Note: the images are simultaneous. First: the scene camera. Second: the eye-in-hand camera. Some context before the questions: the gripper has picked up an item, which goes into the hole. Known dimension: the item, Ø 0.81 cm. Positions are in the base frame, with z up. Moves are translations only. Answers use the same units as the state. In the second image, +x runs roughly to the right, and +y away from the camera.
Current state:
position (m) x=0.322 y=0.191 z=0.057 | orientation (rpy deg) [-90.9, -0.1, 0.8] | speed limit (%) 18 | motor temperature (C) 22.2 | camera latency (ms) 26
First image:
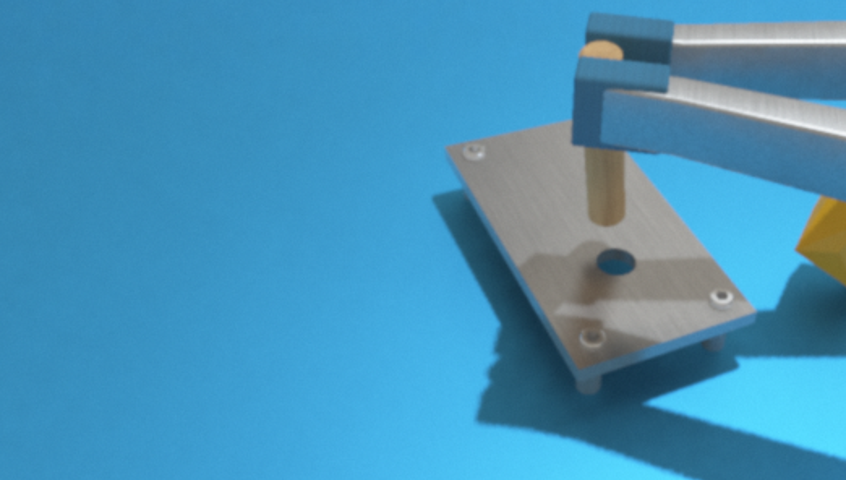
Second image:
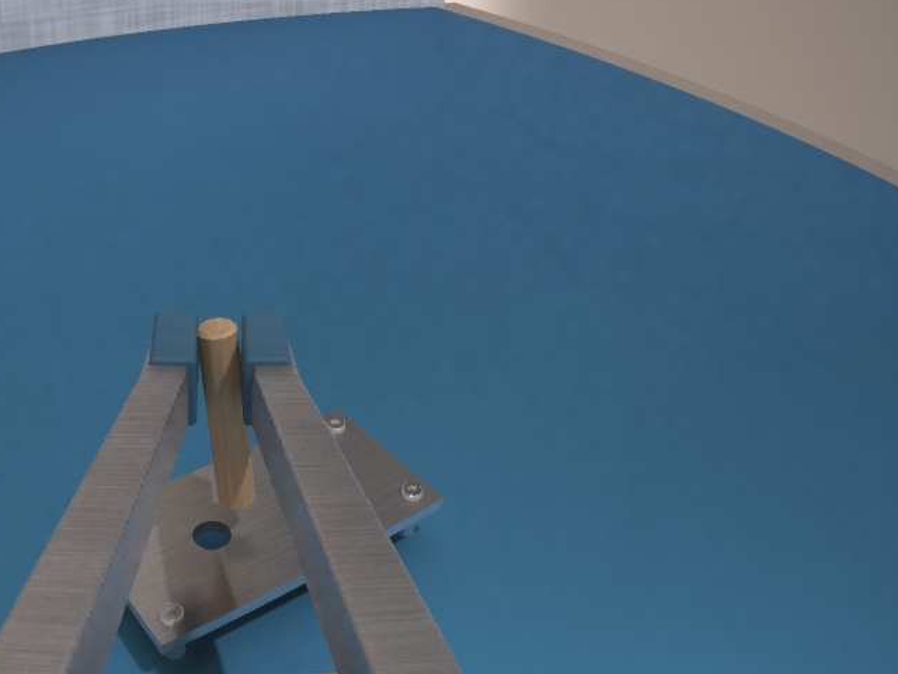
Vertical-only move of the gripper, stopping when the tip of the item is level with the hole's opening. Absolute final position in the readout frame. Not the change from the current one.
x=0.322 y=0.191 z=0.049
